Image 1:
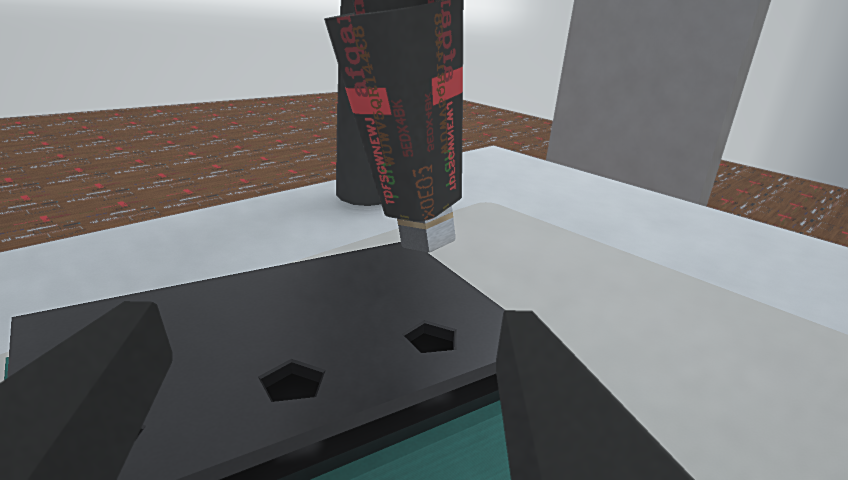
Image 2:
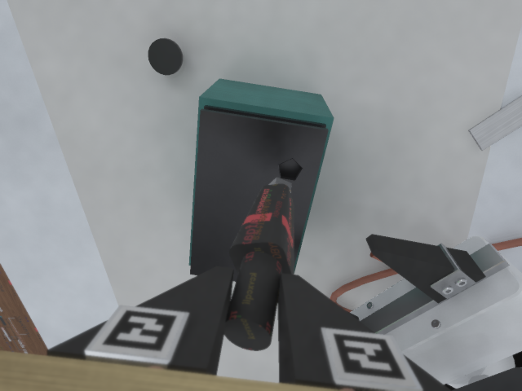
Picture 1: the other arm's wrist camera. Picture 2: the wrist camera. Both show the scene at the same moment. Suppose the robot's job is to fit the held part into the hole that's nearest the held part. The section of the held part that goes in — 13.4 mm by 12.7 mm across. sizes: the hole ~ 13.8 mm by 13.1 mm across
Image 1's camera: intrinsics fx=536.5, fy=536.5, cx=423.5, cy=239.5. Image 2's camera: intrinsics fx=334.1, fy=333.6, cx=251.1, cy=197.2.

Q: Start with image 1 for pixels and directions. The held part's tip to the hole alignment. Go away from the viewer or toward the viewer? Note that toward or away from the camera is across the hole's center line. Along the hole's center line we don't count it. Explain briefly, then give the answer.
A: Image 1: tip at [428, 240], hole at [431, 336]
Image 2: tip at [280, 187], hole at [289, 170]
Let g be the gap along the axis, d the offset away from image 1's camera, and s the offset to the right in image 1
s ≈ -3.1 mm
In image 1 it looks 23.3 mm out along the axis: 0.83 g + 0.57 d + 0.01 s = 23.3
In image 2 it looks 8.4 mm out along the axis: 0.39 g - 0.7 d - 0.6 s = 8.4
Solving: g = 25.0 mm, d = 4.6 mm
=> Toward

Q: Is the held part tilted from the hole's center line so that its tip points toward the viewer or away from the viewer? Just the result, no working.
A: Away

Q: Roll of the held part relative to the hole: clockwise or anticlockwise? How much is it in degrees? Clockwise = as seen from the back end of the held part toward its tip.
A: Anticlockwise, 23°

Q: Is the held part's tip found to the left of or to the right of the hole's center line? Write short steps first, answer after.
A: Tip at [428, 240], hole at [431, 336]
Gap along the axis ≈ 25.1 mm
Pushed straight in, it lands at [421, 325]
Its miss has a component of 11.9 px to the left
Scale that way ≈ 3.79 px/mm
Offset = 11.9 / 3.79 = 3.1 mm
=> Left

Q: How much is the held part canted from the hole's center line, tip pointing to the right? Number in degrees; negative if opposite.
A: 12
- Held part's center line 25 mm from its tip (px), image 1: [414, 142]
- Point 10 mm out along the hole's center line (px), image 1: [435, 303]
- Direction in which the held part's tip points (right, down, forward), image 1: [0.13, 0.89, 0.43]
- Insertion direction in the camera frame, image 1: [-0.08, 0.91, 0.41]
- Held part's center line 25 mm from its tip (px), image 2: [272, 219]
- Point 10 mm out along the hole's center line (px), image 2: [290, 177]
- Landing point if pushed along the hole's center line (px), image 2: [280, 168]

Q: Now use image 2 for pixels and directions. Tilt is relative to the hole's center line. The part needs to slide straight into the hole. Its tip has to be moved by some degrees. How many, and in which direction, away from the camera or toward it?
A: 10 degrees, away from the camera.
